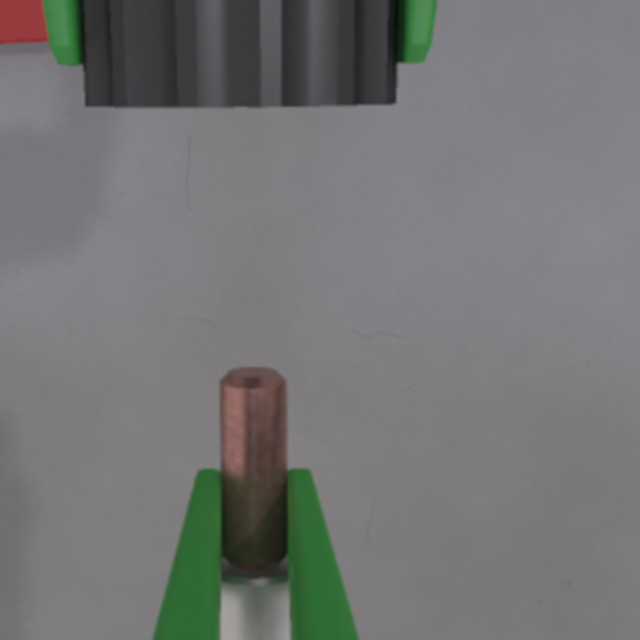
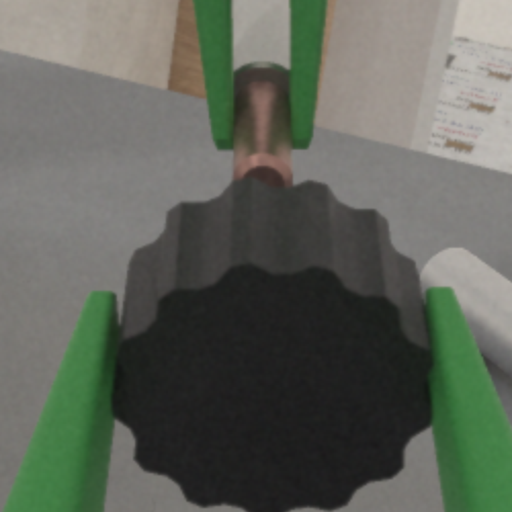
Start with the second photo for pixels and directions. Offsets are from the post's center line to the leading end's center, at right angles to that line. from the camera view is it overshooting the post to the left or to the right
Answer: to the right
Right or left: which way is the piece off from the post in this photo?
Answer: It's off to the right.
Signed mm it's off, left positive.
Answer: -1.0 mm
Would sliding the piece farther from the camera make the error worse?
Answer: No
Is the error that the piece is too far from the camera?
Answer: No
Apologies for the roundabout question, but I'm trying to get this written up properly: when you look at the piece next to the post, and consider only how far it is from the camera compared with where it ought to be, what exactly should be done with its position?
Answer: Move it farther from the camera
